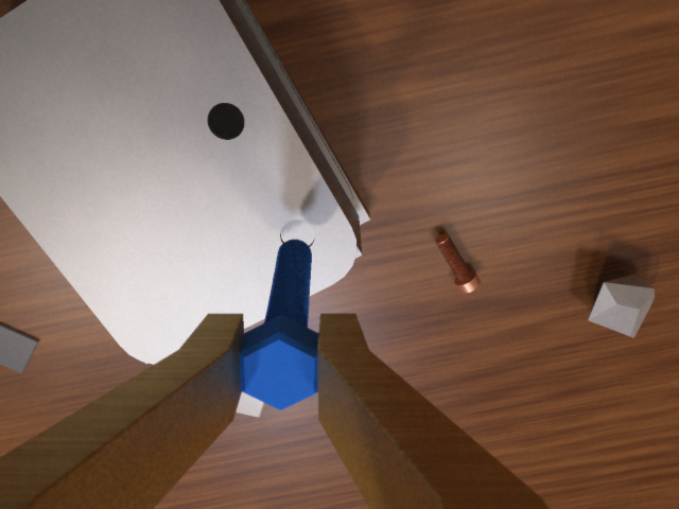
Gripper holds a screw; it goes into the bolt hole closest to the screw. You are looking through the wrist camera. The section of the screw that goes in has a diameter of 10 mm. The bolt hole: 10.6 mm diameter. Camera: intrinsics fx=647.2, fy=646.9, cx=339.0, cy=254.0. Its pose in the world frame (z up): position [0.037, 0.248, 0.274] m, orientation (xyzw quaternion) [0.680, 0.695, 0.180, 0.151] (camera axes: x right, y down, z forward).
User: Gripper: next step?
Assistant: It's lined up and straight, so slide it straight in.
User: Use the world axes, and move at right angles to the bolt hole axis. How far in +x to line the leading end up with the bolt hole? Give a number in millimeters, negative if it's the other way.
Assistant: -0.1
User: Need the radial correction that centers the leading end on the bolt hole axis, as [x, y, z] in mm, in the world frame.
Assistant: [-0.1, -0.1, 0.0]
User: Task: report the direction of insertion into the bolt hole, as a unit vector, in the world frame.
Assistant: [0.06, 0.04, -1.00]
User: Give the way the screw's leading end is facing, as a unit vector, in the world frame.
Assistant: [0.09, 0.02, -1.00]
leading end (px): (295, 254)
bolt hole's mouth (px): (297, 236)
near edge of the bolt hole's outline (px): (300, 220)
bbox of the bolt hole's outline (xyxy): [280, 219, 314, 251]
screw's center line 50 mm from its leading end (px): (283, 341)
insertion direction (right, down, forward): [0.00, -0.40, 0.92]
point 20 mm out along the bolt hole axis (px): (293, 262)
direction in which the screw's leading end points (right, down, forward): [-0.02, -0.37, 0.93]
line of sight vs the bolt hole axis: 22 deg
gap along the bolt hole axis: 13.8 mm
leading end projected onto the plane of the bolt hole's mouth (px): (297, 236)
